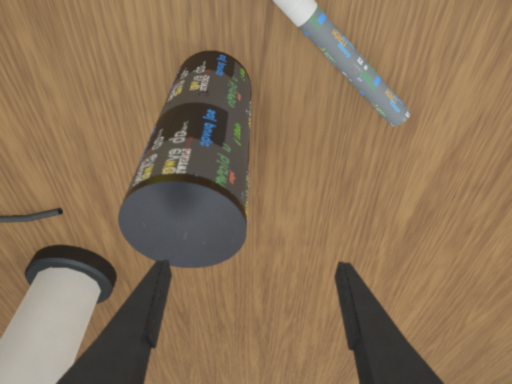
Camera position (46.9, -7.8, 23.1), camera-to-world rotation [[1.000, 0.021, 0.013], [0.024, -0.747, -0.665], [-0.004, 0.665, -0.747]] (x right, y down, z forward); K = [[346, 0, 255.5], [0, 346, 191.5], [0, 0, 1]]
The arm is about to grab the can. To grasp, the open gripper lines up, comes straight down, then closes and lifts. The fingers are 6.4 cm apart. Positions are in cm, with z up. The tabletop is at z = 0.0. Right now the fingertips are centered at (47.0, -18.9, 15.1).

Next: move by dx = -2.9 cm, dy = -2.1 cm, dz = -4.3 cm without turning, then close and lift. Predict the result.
It slips out as the fingers close.
